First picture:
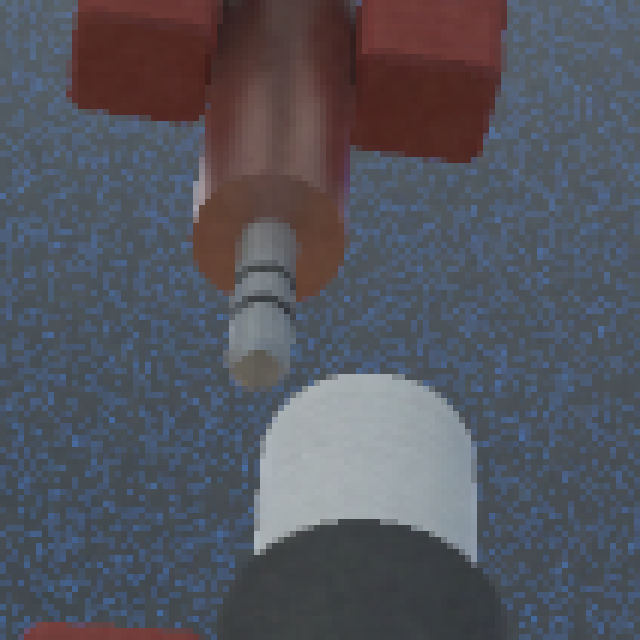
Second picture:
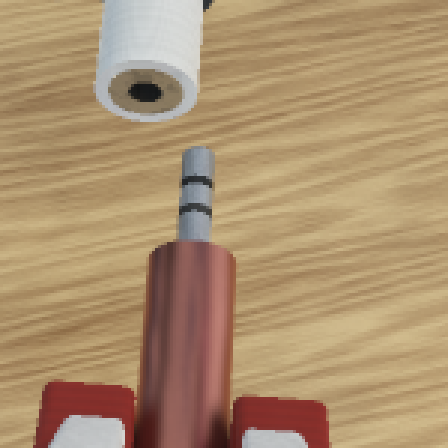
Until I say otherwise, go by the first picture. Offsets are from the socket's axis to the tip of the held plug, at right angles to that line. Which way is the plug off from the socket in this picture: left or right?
left
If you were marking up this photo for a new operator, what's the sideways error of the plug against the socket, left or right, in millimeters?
Left, 6.3 mm
